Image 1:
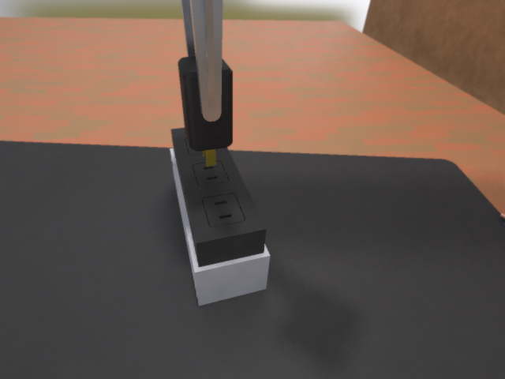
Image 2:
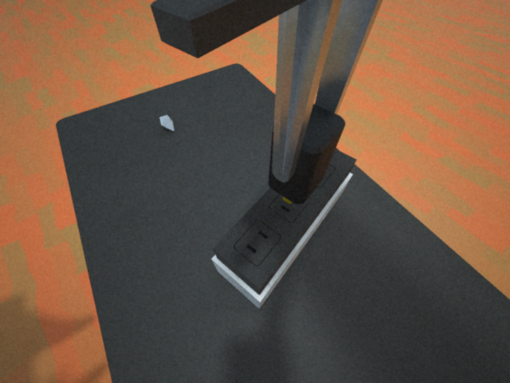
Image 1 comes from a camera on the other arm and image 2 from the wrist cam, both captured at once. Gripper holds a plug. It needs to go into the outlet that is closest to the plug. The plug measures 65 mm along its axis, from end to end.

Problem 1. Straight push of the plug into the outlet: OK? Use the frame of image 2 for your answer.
Yes. It's lined up and straight, so push it straight in.
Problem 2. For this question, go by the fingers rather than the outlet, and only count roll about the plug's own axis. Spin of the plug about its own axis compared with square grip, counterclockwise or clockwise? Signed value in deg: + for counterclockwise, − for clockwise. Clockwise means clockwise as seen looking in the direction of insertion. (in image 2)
0
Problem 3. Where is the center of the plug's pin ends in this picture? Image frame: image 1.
(209, 160)
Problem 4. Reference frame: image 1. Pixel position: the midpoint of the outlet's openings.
(210, 172)
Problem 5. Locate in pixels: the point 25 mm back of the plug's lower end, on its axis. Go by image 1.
(207, 127)
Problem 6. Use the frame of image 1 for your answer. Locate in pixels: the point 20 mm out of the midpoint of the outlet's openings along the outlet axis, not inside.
(208, 148)
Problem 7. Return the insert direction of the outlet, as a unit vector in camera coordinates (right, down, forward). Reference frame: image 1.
[-0.03, 0.78, 0.62]
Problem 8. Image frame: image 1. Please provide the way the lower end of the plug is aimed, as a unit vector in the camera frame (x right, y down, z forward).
[-0.03, 0.78, 0.62]
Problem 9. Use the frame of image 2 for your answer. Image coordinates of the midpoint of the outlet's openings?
(290, 203)
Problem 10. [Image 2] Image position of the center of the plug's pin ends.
(292, 195)
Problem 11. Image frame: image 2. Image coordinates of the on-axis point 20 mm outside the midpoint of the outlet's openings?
(293, 188)
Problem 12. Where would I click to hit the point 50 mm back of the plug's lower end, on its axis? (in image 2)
(304, 145)
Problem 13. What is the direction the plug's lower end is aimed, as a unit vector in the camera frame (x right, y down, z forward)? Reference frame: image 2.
[0.00, 0.55, 0.83]
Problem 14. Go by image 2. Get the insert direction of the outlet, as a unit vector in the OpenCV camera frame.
[0.00, 0.55, 0.83]
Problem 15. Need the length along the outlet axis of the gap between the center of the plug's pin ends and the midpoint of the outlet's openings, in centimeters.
1.0 cm
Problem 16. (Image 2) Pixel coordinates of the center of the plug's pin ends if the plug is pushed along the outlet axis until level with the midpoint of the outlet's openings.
(290, 203)
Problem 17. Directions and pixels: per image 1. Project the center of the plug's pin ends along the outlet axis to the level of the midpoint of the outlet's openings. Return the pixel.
(210, 172)
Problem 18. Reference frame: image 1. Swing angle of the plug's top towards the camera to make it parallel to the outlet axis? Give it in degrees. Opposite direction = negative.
0
